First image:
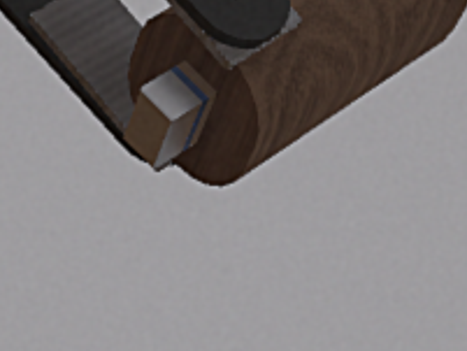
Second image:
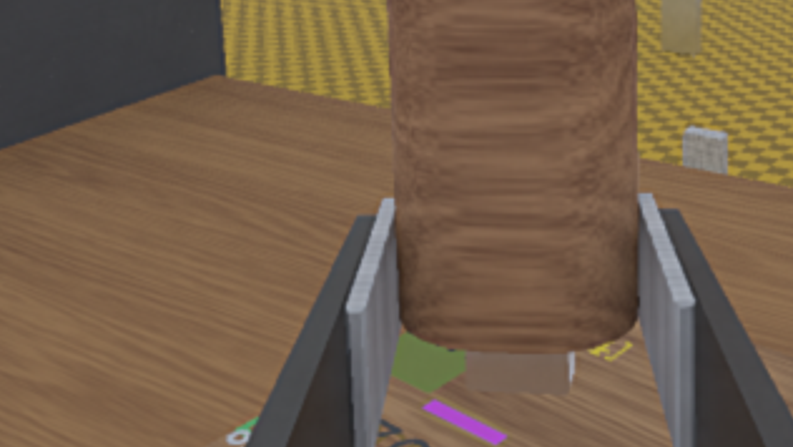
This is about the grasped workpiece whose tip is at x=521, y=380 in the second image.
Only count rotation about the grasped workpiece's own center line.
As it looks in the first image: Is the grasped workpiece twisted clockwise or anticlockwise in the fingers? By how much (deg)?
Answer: 8° anticlockwise
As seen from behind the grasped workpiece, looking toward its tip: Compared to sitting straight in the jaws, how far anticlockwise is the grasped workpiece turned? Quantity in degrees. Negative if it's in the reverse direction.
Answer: -8
